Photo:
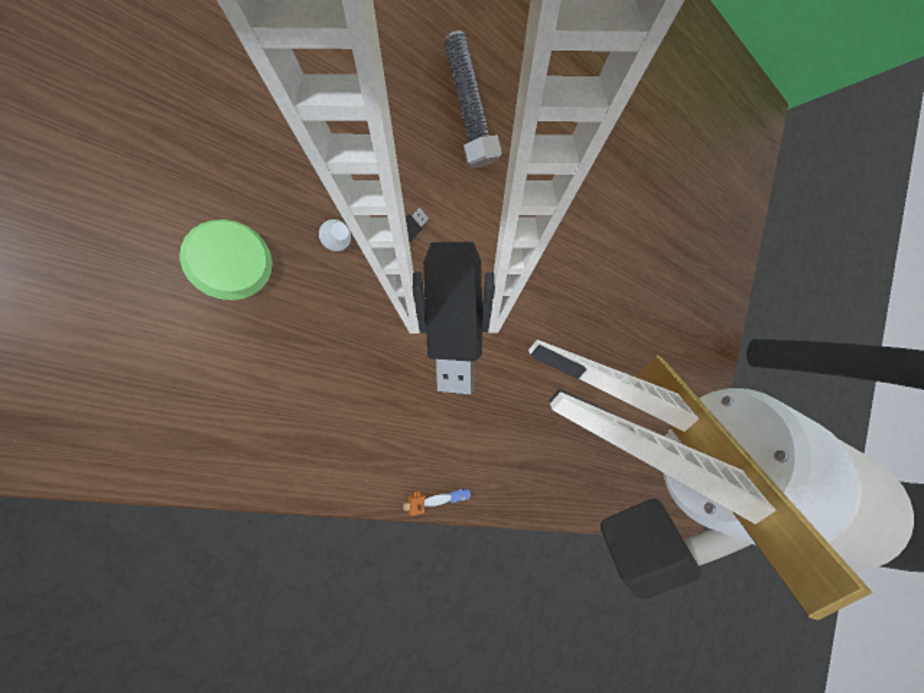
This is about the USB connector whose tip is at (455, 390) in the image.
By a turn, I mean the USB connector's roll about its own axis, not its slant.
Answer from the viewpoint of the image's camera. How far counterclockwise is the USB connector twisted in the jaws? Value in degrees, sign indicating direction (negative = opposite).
-18
